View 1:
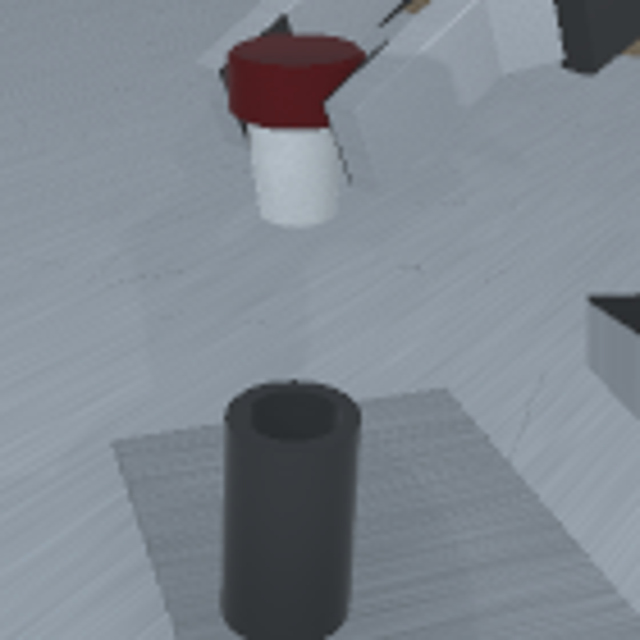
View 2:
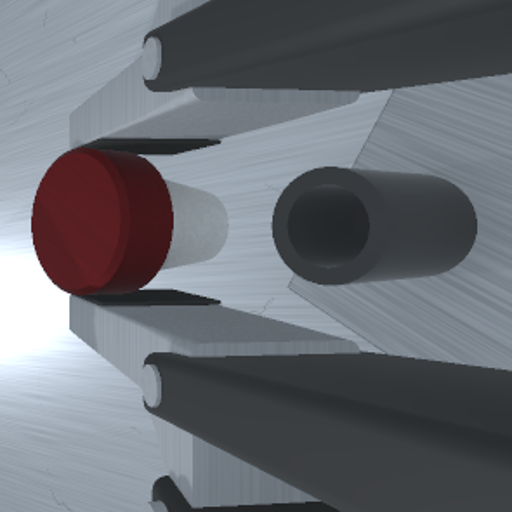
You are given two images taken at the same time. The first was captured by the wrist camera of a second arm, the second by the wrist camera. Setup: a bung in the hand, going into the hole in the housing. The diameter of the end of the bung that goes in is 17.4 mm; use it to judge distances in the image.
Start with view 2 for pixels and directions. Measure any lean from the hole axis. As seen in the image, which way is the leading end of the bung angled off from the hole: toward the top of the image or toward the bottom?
bottom
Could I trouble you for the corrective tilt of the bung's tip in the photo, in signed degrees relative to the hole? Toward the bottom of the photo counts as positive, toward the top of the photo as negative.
-2°
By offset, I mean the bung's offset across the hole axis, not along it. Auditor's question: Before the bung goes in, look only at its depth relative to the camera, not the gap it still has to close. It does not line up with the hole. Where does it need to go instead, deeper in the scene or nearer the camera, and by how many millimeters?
Nearer the camera, 1 mm
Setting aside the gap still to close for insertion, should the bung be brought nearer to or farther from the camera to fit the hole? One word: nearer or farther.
nearer
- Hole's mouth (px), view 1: [293, 414]
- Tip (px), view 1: [297, 212]
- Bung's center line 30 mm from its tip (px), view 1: [296, 52]
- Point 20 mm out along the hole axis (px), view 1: [297, 320]
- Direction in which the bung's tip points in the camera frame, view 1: [-0.02, 0.96, 0.28]
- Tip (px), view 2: [198, 226]
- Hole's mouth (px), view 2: [326, 226]
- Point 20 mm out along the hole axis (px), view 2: [272, 226]
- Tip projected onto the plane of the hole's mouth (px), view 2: [321, 225]
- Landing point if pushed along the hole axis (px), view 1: [289, 416]
